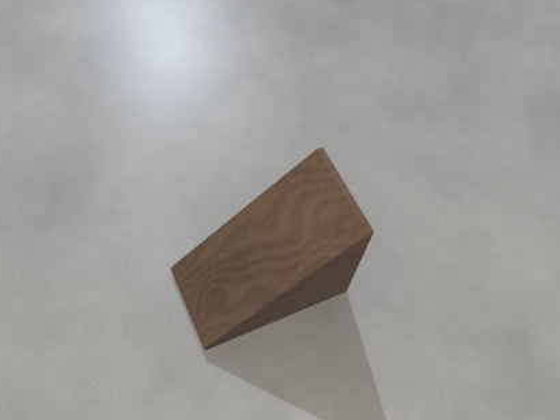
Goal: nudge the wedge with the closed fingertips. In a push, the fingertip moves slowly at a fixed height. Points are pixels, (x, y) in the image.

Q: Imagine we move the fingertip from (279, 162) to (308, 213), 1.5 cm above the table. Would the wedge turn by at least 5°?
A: Yes
